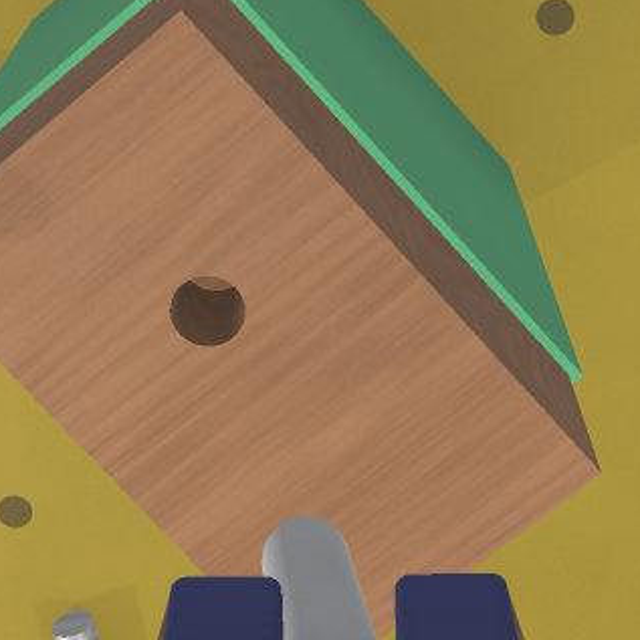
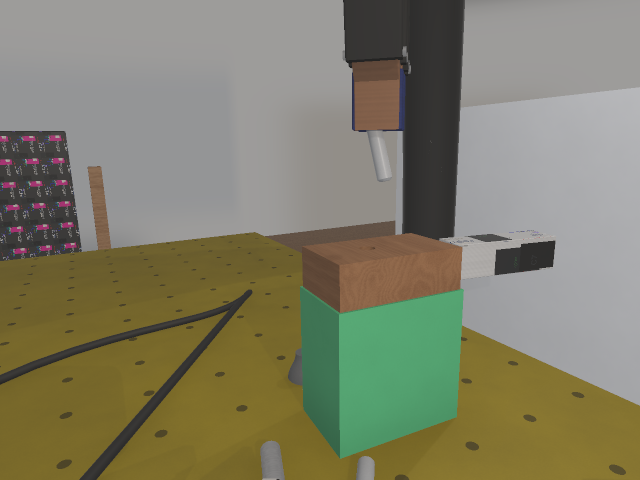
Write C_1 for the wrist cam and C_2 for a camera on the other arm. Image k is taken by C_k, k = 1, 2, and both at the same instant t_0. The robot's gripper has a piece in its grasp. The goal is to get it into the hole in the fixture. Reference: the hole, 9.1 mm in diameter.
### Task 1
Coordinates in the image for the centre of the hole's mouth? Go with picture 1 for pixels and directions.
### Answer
(207, 311)
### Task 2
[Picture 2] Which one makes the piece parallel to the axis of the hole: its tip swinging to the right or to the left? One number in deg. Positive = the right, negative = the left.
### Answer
-12
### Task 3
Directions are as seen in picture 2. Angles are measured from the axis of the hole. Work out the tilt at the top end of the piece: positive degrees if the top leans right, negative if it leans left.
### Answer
-12°
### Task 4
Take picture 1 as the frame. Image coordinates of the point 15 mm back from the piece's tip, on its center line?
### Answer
(319, 620)
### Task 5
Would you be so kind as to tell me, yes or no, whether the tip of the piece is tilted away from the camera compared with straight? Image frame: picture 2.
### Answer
No
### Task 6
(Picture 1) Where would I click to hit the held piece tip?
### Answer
(304, 555)
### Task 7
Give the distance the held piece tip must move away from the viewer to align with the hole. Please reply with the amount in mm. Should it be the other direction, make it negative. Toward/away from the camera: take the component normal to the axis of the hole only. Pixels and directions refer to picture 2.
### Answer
-10.5
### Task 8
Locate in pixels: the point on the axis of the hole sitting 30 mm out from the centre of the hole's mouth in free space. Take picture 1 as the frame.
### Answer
(188, 445)
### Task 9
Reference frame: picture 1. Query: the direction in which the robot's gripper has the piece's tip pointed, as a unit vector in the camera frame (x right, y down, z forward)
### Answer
[-0.06, 0.03, 1.00]
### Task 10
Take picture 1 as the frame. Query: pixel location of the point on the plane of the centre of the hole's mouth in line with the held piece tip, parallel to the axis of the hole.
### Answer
(305, 373)
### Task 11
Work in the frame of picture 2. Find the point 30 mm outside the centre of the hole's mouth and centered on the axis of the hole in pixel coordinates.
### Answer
(367, 194)
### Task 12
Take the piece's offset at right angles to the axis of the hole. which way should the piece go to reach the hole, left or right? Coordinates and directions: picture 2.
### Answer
left
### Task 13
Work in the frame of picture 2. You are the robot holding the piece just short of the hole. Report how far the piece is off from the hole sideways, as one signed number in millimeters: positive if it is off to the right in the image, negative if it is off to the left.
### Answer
+9.6 mm
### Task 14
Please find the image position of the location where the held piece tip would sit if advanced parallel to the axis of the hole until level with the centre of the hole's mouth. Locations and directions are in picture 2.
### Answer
(384, 244)
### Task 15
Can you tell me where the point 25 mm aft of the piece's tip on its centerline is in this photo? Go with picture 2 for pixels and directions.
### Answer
(375, 136)
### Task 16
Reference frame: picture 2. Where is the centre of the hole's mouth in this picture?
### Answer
(367, 248)
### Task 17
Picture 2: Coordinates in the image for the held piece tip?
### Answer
(385, 181)
